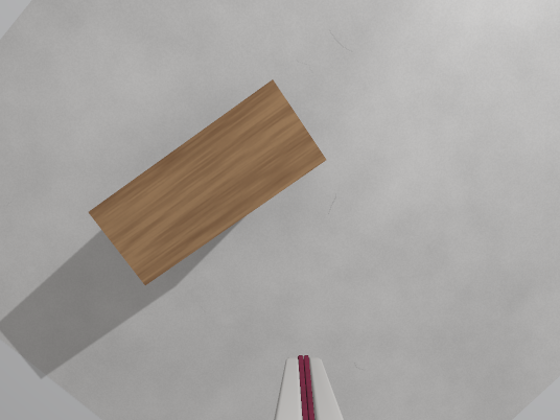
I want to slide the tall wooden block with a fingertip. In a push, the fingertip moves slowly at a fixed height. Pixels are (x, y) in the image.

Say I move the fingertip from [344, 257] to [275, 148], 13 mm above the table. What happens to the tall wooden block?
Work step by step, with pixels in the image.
In the image, it goes mostly up.
The center of mass is at [218, 178]. Projected to the push's height, it's at [223, 174].
The push's line passes right of the center of mass.
Pushing up, right of the center of mass, turns it counterclockwise.
Answer: It slides, and turns counterclockwise by about 20° (seen from above).
